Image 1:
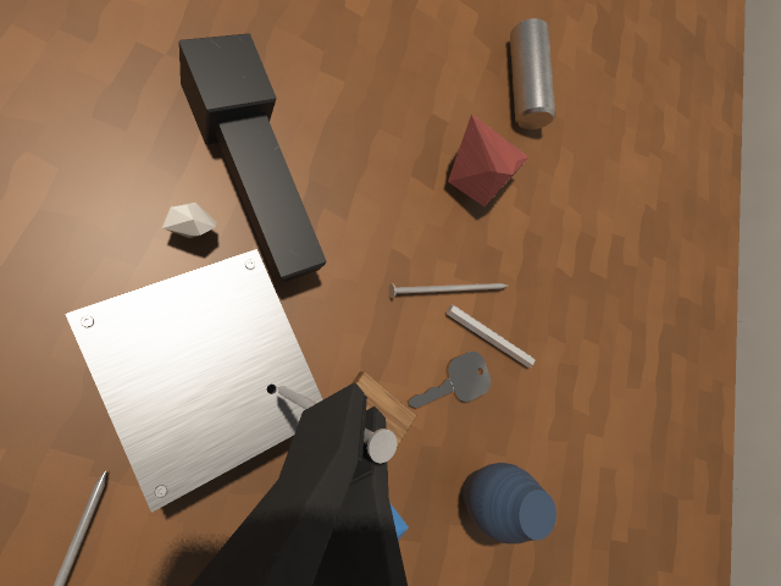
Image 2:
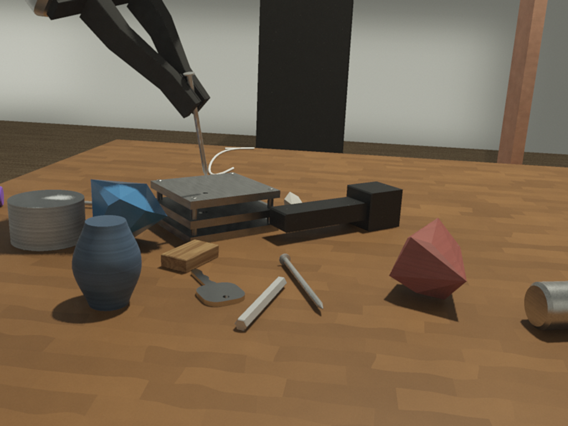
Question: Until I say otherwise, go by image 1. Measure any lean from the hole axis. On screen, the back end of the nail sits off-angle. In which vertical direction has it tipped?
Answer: Down

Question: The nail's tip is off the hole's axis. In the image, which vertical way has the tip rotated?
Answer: Up

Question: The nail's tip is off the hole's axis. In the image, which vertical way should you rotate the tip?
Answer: Down

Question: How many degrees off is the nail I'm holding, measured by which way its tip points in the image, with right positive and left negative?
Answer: -9°
